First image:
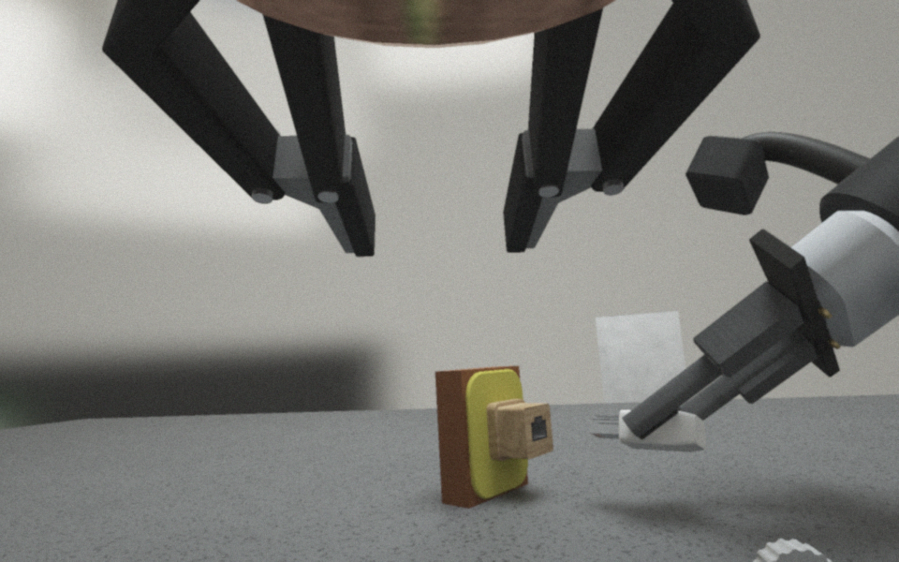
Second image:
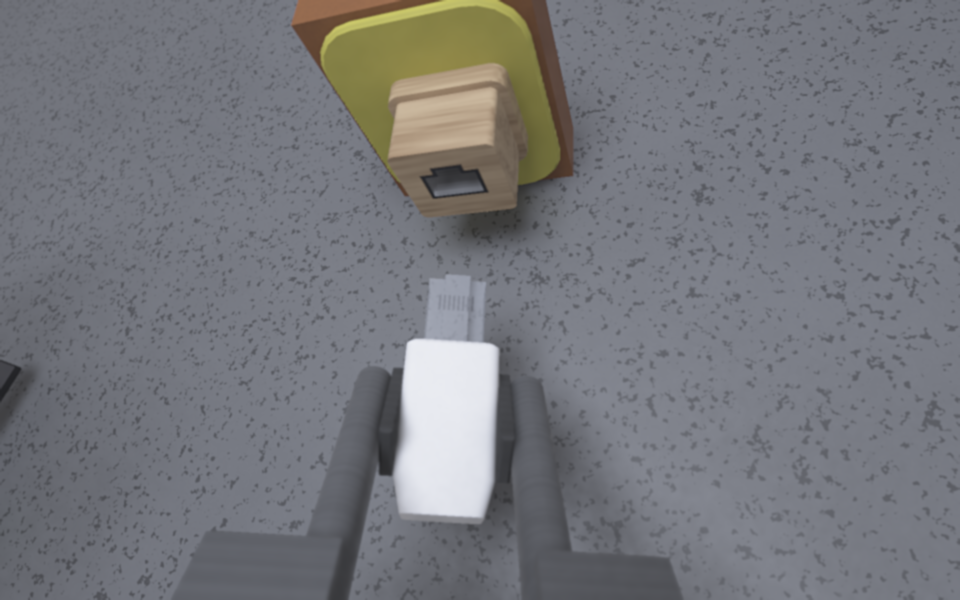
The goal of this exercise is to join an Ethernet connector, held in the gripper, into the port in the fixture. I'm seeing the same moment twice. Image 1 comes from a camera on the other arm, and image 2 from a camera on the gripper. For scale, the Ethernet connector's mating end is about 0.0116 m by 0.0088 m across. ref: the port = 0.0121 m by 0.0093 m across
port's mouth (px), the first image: [539, 430]
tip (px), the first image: [594, 428]
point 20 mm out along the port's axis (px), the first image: [575, 432]
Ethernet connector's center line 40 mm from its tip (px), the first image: [684, 431]
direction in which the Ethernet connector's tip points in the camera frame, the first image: [-0.77, 0.15, 0.62]
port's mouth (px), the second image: [454, 184]
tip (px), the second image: [457, 286]
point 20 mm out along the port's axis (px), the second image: [446, 258]
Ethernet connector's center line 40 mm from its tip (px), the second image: [444, 483]
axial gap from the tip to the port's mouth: 28.0 mm
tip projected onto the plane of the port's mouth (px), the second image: [467, 178]
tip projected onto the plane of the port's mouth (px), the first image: [542, 426]
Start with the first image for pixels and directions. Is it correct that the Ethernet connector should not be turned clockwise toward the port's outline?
Yes
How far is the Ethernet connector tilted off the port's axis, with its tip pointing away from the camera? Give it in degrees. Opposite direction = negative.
-1
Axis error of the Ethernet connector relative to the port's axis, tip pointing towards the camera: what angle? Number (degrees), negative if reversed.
1
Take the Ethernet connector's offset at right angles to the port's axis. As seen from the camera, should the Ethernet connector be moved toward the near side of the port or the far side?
near
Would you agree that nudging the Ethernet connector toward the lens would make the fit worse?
No
